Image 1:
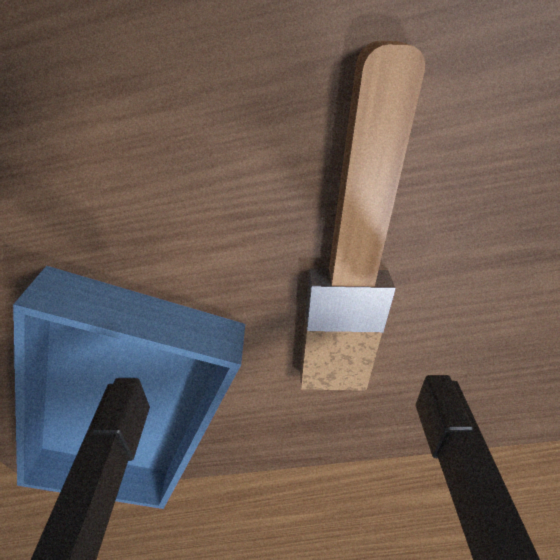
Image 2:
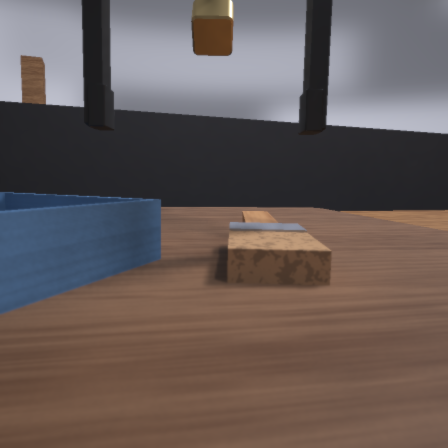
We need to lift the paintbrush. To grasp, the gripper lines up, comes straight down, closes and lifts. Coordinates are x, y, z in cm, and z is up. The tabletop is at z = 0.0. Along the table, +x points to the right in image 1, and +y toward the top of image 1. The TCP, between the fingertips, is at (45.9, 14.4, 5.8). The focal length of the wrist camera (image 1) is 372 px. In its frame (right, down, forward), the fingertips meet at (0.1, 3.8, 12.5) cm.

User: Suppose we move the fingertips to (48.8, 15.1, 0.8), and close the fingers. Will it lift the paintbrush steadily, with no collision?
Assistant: Yes

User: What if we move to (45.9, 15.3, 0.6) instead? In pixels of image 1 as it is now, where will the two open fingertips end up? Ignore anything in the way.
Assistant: (175, 279) and (387, 277)

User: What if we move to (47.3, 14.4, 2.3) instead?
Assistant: (203, 320) and (427, 318)

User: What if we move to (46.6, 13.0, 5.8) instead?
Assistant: (171, 416) and (428, 414)

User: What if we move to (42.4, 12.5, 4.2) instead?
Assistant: (80, 389) and (309, 387)

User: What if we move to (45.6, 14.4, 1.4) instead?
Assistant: (167, 305) and (381, 304)

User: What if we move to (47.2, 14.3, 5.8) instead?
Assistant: (183, 394) and (455, 392)

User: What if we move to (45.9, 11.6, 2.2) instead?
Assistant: (181, 362) and (381, 361)
